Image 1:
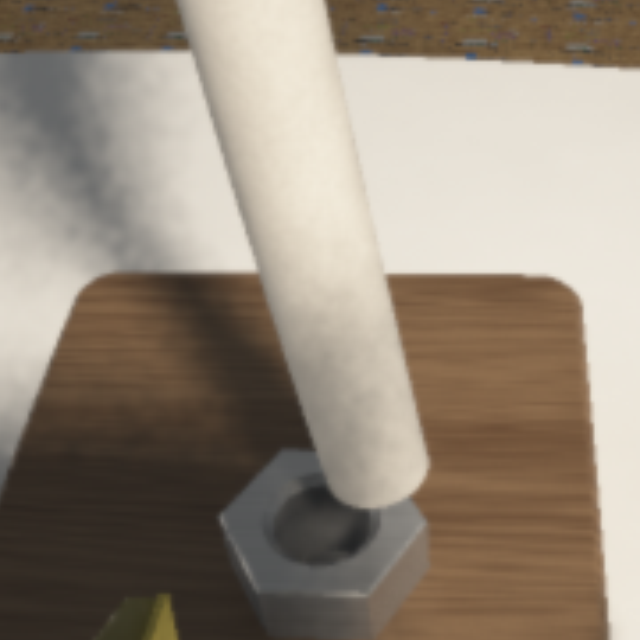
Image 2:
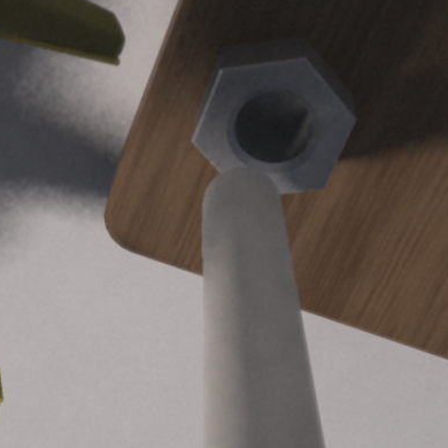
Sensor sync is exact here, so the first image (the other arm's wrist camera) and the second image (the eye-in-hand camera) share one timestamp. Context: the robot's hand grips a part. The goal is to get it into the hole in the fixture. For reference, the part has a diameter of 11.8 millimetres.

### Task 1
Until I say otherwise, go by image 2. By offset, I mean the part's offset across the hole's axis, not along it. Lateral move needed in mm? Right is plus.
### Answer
4.5 mm
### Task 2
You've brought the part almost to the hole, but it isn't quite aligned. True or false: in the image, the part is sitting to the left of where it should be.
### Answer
True
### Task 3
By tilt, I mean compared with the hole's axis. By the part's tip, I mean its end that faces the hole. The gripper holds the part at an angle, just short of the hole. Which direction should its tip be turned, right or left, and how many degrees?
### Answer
Right, 3 degrees
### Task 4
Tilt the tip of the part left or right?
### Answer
Right
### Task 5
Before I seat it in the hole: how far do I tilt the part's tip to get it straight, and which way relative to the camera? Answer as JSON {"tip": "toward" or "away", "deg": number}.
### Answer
{"tip": "toward", "deg": 7}
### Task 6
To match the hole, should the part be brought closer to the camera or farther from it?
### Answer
Closer
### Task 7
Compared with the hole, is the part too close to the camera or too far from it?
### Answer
Too far
